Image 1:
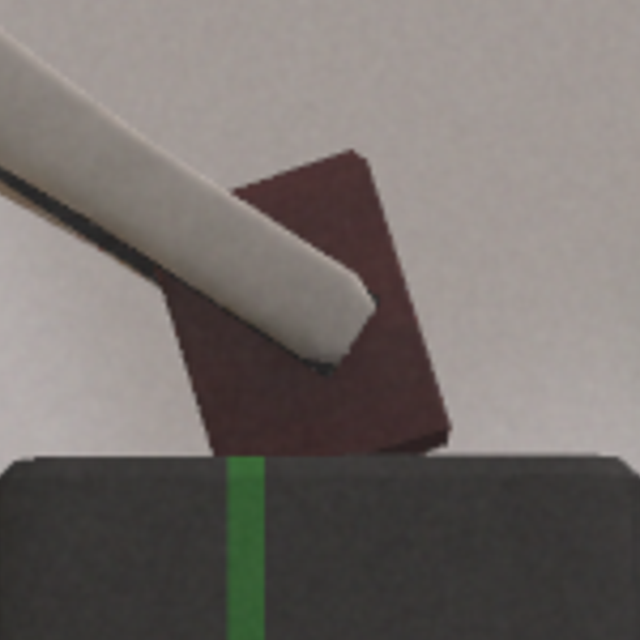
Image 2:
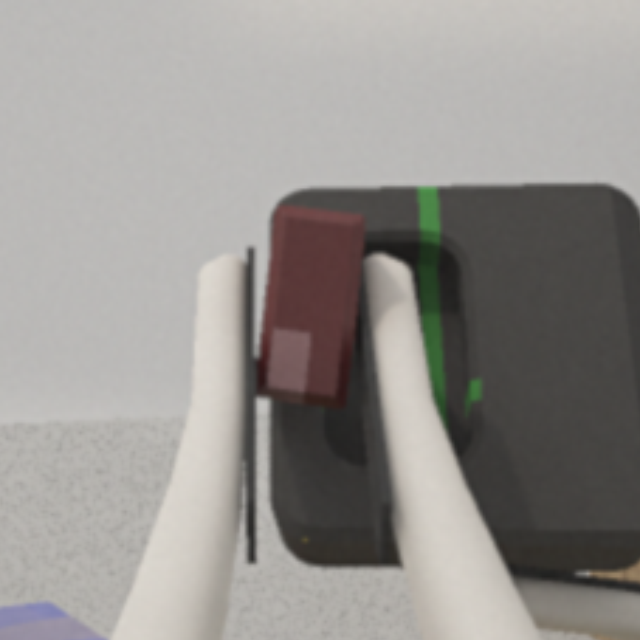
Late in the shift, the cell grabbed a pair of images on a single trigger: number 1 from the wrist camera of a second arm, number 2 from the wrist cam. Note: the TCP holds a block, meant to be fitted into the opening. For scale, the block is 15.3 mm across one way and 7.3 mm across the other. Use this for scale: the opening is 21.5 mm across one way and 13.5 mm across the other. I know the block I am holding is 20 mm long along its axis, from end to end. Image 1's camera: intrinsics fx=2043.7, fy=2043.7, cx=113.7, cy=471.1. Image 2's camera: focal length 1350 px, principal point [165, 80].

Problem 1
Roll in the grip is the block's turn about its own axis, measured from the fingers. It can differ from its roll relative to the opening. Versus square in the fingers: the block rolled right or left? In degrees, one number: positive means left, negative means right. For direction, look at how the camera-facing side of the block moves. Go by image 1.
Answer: +7
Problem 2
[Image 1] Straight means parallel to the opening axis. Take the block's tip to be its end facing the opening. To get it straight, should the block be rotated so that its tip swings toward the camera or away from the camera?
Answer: Toward the camera
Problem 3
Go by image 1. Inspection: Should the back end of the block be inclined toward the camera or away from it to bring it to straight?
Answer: The back end should be inclined 5° away from the camera.
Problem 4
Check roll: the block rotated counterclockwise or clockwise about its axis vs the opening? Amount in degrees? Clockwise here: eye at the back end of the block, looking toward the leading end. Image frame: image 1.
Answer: 7 degrees clockwise
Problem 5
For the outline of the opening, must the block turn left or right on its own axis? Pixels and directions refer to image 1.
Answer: Right
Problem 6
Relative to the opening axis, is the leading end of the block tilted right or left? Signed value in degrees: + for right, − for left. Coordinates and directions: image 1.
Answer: +17
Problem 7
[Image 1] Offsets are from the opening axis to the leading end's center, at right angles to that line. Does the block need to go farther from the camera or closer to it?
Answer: Closer to the camera, by 8.5 mm.
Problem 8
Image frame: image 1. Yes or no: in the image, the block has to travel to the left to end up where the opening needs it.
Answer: Yes
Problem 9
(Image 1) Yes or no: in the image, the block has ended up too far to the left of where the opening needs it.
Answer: No
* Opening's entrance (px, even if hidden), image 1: [308, 500]
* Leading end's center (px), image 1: [344, 477]
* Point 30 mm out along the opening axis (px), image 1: [304, 33]
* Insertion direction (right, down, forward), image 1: [0.00, 0.99, -0.11]
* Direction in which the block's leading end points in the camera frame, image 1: [0.29, 0.96, -0.06]
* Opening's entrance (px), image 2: [394, 346]
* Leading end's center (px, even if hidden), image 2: [302, 311]
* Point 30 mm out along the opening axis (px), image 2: [401, 227]
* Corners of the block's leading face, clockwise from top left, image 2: [278, 232], [342, 240], [326, 391], [261, 383]
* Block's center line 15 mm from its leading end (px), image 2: [308, 306]
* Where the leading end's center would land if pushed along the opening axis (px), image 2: [303, 319]
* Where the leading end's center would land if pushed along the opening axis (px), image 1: [345, 513]
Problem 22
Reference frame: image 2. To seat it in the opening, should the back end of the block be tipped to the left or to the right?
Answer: left
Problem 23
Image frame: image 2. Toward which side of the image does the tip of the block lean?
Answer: Left
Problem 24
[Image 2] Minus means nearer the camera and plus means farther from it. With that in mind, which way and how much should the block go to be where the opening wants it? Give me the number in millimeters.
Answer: -2.8 mm
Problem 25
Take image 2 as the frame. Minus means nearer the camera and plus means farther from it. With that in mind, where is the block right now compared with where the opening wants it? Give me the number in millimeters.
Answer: +2.8 mm
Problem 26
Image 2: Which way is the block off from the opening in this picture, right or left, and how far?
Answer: Left, 8.4 mm
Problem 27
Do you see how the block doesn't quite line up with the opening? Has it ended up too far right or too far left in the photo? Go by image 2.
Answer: It's ended up too far left.
